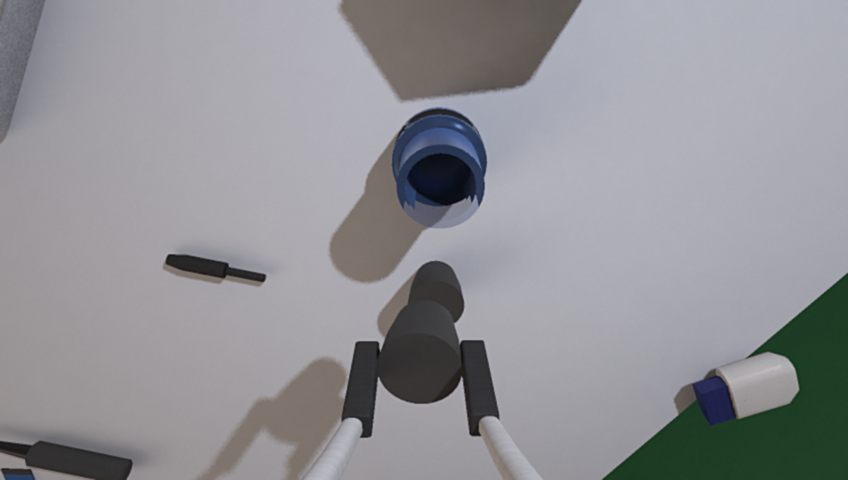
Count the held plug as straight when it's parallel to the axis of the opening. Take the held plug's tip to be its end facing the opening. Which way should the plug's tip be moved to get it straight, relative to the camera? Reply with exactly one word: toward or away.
toward
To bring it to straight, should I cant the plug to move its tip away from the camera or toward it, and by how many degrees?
Tip toward the camera, 3°
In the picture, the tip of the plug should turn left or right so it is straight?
left
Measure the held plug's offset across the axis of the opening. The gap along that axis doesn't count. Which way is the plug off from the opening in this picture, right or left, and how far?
Left, 5.5 mm
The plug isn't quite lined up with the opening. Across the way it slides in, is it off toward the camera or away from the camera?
away
